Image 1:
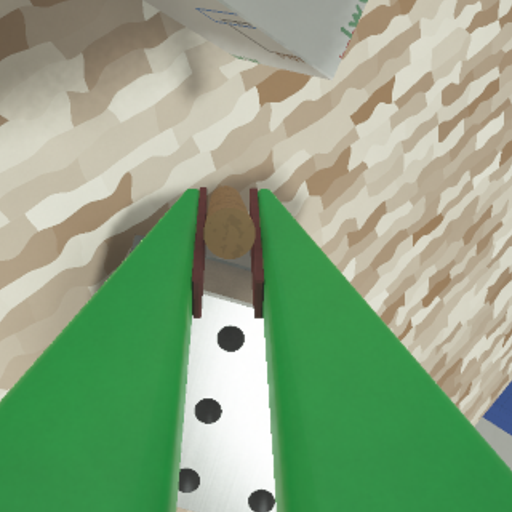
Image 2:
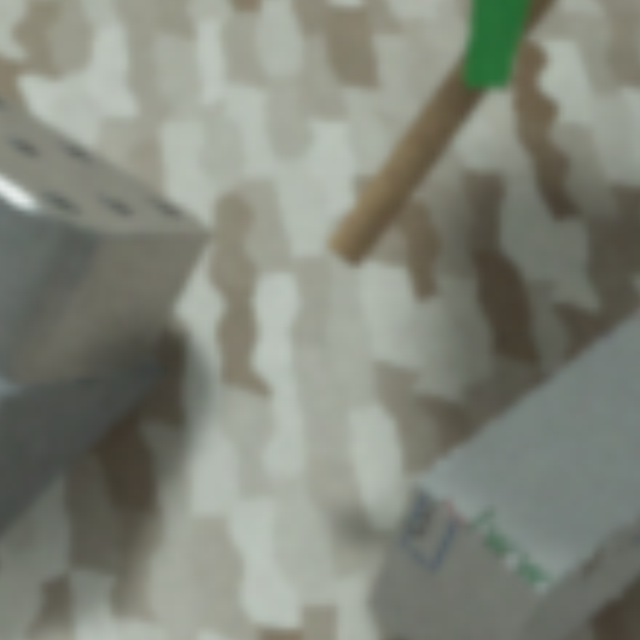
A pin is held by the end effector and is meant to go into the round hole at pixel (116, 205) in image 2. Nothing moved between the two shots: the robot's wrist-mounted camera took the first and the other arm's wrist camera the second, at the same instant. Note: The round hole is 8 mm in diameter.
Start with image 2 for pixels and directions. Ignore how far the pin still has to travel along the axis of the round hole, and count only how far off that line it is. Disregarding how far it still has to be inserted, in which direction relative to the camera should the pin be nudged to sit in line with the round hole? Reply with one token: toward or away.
away
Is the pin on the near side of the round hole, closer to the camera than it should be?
Yes
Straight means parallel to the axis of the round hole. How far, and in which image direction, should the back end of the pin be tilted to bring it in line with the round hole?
6° to the left
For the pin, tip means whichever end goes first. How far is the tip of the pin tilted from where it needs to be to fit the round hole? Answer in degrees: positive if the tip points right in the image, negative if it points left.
-6°
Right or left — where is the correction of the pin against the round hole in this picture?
Left
